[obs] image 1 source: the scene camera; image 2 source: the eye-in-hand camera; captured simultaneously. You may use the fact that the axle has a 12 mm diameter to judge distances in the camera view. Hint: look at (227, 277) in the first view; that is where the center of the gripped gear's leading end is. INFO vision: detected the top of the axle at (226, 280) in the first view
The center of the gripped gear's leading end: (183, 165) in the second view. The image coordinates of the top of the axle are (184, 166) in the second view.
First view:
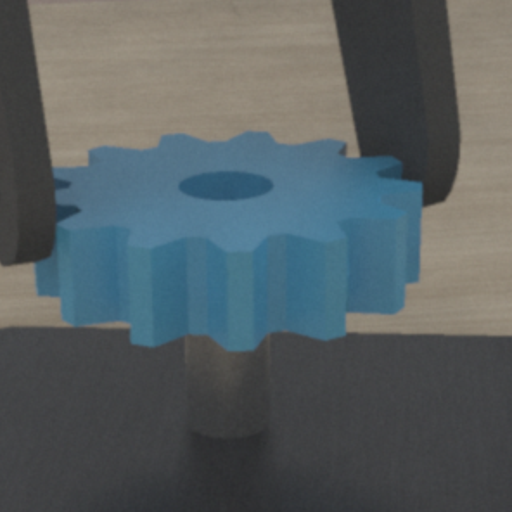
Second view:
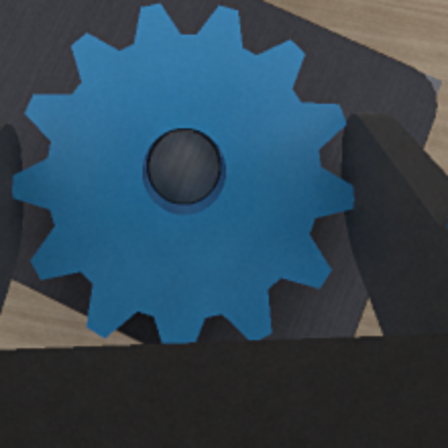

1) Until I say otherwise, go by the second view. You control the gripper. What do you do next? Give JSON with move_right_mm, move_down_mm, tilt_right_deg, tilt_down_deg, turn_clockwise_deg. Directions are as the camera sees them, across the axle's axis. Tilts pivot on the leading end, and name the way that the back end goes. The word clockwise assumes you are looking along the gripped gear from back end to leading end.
{"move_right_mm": 0.0, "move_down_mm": 0.2, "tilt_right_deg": 0, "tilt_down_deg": 0, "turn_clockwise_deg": 0}

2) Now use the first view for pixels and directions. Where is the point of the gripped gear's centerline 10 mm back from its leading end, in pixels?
(226, 208)

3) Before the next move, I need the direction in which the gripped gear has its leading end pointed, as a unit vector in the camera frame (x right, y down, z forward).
[0.01, 0.90, 0.43]

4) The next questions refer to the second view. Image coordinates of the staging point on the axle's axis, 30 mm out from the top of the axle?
(185, 181)

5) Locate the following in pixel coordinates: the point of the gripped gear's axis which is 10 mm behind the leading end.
(184, 169)

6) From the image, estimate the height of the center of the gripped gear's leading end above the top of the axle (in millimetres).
1

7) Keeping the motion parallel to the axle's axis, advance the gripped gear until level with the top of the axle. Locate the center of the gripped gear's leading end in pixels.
(183, 165)

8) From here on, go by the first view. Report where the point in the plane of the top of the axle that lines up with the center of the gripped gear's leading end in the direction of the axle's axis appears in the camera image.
(227, 281)
